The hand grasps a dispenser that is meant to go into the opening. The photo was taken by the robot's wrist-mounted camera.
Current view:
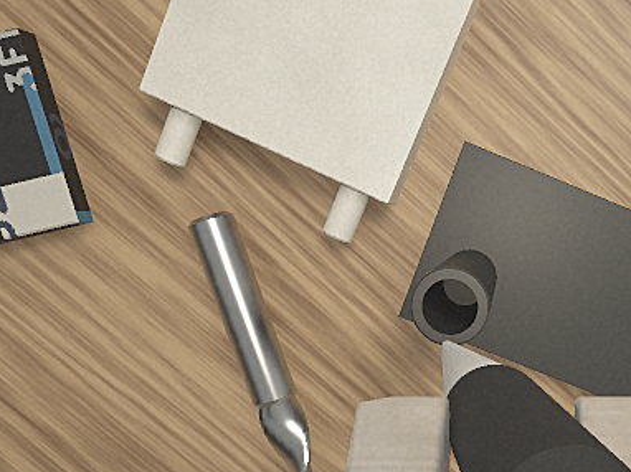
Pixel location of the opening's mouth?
(449, 307)
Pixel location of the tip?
(447, 346)
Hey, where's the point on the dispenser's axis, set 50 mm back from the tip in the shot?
(487, 405)
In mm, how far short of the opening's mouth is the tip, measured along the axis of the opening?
Unclear from nearly end-on: probably 11 to 29 mm. A look from the side would help.
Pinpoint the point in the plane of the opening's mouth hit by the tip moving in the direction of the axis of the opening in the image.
(456, 328)
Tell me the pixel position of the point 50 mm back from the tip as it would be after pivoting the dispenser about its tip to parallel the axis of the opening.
(414, 416)
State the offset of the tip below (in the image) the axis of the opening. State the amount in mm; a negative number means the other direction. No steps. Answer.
3.9
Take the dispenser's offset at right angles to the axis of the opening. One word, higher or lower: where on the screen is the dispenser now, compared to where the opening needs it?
lower
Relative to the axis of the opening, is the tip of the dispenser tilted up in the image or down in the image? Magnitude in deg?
down, 1.1°
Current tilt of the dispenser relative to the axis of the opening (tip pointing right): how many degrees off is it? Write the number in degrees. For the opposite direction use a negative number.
-8.8
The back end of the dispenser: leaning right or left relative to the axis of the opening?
right
